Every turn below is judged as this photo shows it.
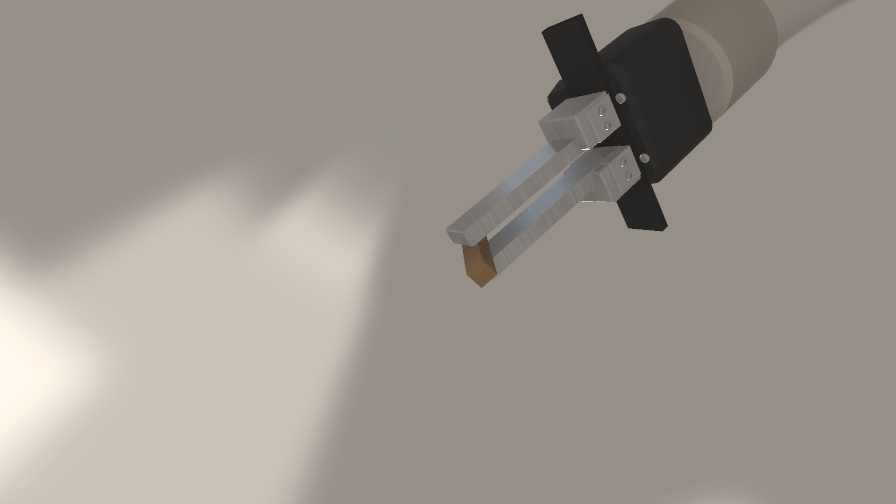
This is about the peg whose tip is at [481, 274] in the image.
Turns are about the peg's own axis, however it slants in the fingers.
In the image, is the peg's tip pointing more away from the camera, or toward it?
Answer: Toward

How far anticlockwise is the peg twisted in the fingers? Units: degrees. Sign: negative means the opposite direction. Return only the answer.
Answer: 16
